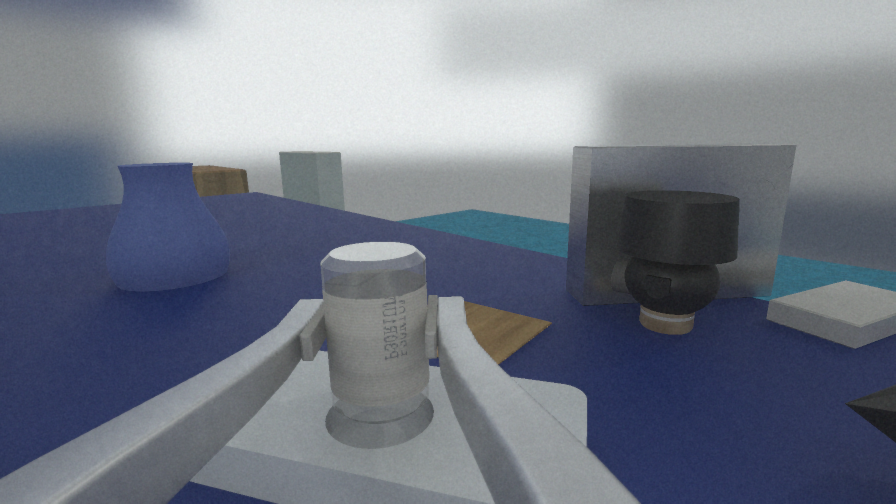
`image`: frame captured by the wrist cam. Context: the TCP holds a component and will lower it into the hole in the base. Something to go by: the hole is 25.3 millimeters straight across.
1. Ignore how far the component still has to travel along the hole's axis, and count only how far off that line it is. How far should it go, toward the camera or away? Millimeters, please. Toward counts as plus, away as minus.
+2.3 mm
